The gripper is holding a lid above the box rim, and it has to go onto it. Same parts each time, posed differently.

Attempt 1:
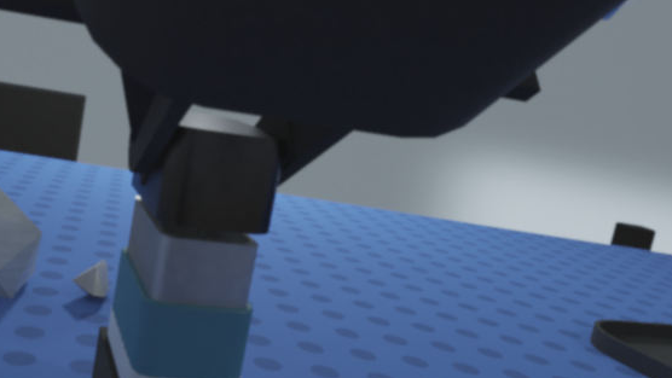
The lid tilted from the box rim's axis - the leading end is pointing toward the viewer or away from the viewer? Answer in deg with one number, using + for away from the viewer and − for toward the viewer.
0.0
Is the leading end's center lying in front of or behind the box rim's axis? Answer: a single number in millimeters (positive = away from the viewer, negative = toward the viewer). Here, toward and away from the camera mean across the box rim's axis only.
0.0
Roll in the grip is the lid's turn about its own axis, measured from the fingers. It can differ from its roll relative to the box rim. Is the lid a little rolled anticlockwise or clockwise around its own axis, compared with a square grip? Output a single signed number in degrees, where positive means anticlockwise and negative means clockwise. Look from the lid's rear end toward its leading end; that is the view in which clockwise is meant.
0.0
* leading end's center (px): x=193, y=206

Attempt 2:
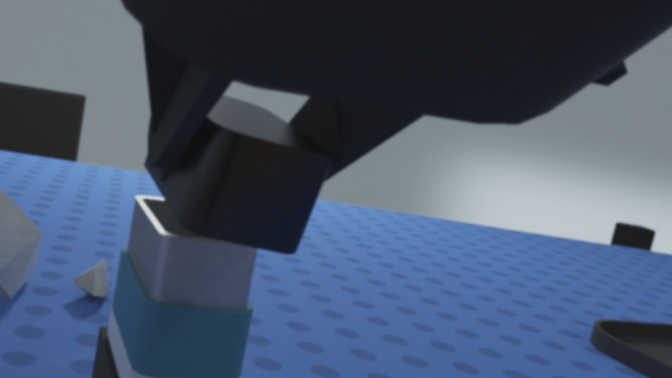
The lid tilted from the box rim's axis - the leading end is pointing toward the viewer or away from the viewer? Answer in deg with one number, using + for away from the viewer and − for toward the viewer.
5.0
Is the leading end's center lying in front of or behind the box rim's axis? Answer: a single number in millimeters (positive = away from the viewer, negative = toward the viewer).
-17.5
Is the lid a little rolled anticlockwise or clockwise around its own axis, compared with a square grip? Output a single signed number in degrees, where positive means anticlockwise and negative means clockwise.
2.6
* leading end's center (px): x=213, y=204

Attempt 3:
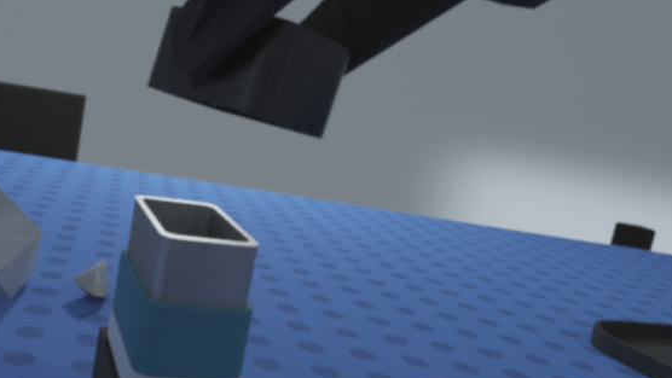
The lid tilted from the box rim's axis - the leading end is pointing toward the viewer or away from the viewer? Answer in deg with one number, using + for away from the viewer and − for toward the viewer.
-5.0
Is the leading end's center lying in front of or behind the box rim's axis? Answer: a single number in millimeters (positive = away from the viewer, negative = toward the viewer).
5.4
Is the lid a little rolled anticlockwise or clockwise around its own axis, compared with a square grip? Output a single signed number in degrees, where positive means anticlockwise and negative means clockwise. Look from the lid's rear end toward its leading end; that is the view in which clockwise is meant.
4.5
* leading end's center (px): x=229, y=111

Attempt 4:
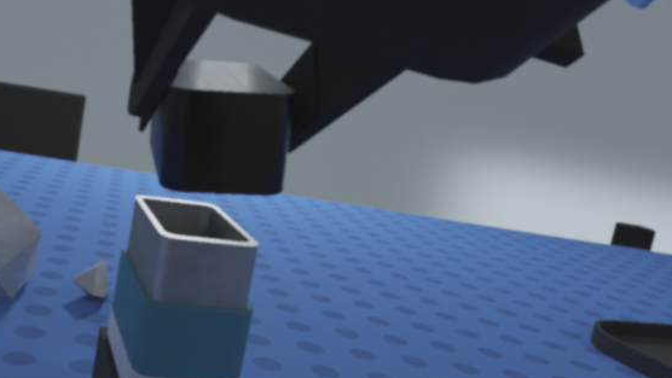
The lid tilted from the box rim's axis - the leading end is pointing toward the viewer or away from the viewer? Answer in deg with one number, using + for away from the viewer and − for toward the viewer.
7.7
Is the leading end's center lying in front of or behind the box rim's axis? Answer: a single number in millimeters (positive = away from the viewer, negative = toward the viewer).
-7.3
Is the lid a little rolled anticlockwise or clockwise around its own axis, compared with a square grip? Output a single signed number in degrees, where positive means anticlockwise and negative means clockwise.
-5.2
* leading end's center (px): x=209, y=164

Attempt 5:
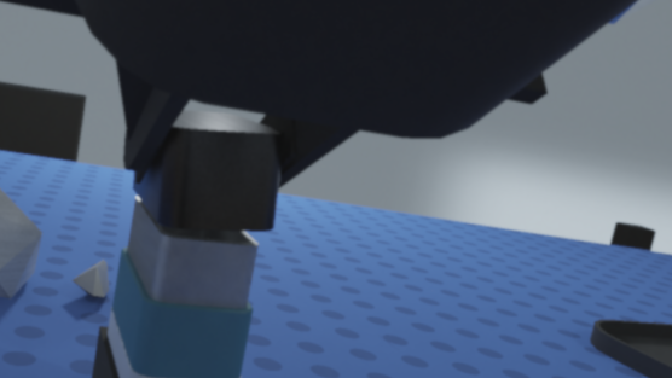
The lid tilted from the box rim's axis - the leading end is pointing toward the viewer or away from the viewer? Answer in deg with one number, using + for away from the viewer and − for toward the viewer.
0.9
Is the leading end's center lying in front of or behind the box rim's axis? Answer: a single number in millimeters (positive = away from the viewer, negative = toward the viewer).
-2.9
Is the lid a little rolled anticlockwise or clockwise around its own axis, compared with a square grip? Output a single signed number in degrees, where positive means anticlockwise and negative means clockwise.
0.0
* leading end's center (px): x=197, y=206

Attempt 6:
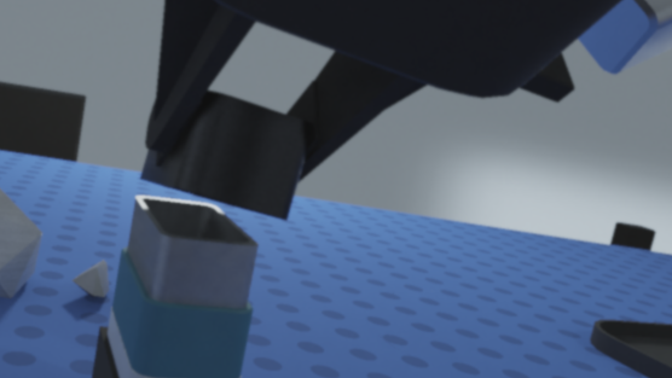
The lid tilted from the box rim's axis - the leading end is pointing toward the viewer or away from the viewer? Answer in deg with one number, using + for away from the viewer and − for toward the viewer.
-11.0
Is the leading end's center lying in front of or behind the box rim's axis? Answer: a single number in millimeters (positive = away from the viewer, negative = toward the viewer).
-7.0
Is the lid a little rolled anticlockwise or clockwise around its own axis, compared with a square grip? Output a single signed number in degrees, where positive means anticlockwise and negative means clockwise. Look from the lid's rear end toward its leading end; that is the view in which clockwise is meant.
0.0
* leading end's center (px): x=206, y=198

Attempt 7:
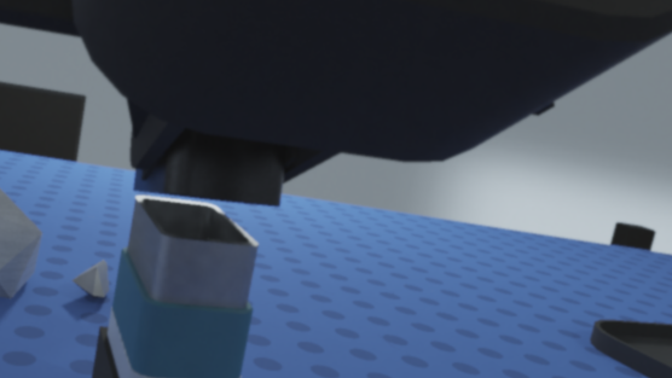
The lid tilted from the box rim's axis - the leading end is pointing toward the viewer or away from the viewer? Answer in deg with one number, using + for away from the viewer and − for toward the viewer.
-11.1
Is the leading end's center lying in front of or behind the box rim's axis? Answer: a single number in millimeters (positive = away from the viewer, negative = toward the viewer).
-4.9
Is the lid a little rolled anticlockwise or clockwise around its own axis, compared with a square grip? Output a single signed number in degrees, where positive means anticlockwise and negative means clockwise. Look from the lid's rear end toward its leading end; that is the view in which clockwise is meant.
0.0
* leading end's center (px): x=199, y=198

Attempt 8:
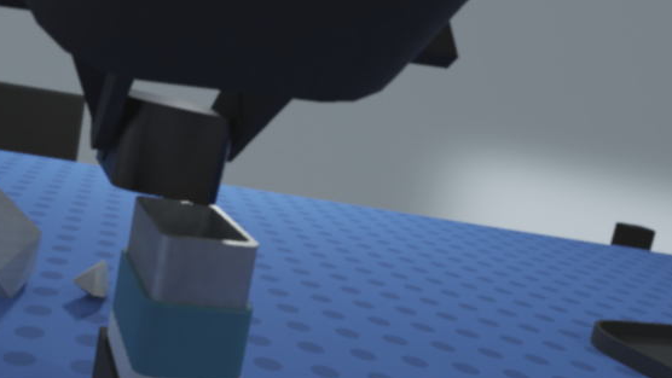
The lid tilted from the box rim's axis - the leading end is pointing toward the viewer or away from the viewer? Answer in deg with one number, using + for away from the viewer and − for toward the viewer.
-0.7
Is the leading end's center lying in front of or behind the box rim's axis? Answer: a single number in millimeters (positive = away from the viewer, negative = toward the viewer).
15.7
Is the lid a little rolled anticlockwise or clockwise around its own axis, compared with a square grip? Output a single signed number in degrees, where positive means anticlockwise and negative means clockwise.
0.0
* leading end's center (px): x=150, y=179
